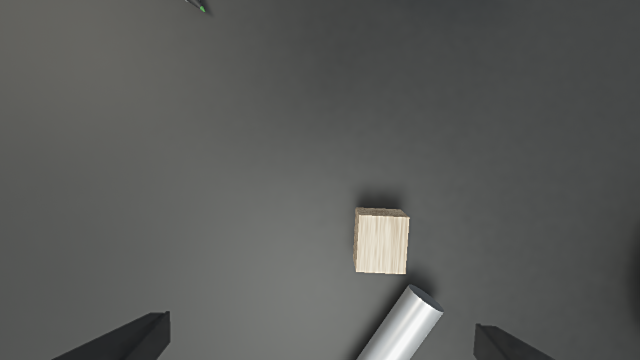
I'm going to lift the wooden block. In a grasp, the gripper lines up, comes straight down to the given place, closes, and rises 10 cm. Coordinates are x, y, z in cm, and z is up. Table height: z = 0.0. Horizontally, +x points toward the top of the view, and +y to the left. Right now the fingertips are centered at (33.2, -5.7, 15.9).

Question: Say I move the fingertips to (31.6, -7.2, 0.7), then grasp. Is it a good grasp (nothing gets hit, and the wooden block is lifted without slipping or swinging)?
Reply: Yes.

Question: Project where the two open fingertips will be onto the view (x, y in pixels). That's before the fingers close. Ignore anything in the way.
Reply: (287, 236) and (404, 240)

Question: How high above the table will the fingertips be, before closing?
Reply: 0.7 cm

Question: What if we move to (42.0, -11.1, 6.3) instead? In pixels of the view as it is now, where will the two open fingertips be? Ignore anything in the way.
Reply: (346, 73) and (509, 77)

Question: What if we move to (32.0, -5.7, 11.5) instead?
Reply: (220, 298) and (427, 306)

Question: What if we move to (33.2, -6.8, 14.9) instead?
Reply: (218, 310) and (495, 321)
